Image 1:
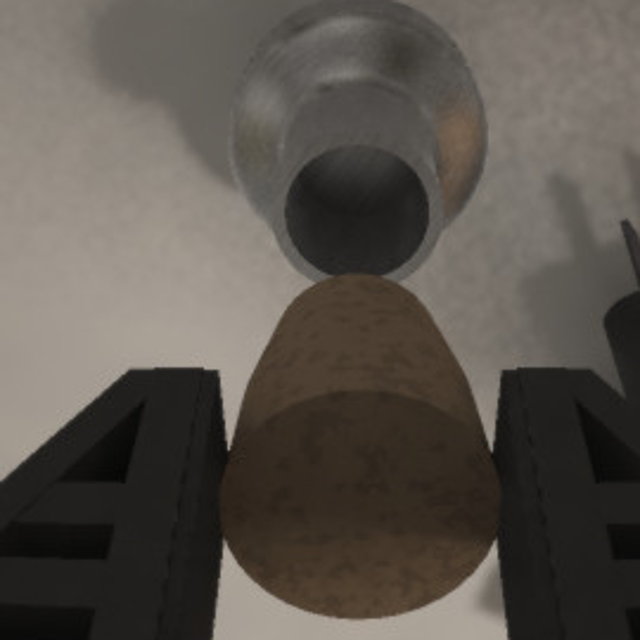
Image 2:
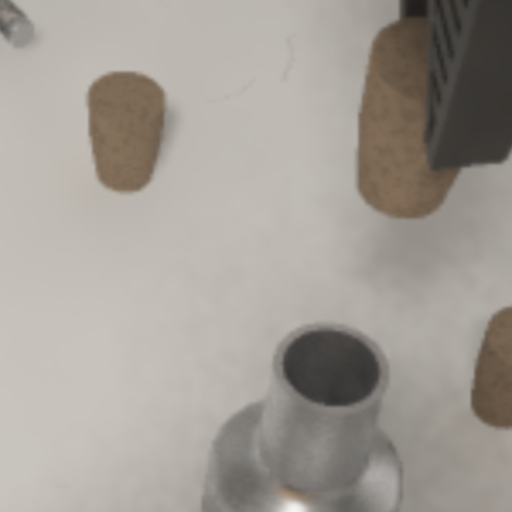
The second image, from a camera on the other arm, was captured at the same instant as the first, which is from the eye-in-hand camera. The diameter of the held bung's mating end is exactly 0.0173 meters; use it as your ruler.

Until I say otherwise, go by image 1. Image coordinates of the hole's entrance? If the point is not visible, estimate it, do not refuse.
[357, 214]
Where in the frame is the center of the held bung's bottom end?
[356, 349]
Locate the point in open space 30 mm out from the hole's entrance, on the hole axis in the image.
[356, 322]
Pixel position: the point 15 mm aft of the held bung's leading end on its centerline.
[358, 447]
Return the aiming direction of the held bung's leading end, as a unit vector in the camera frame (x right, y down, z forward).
[-0.01, -0.49, 0.87]
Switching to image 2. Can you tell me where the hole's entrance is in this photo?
[331, 367]
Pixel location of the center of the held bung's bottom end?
[400, 185]
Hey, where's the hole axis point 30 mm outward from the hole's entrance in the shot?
[360, 247]
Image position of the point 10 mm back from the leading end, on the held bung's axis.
[415, 134]
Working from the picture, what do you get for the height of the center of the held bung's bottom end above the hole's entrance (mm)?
43.0
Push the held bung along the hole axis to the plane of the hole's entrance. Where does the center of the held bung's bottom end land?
[352, 367]
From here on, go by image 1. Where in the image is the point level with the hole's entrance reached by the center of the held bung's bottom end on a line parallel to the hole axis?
[357, 184]
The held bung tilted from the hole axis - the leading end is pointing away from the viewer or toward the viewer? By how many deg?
0°
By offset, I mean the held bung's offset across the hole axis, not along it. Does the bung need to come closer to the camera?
No.
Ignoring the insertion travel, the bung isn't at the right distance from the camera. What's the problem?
It's too close to the camera.
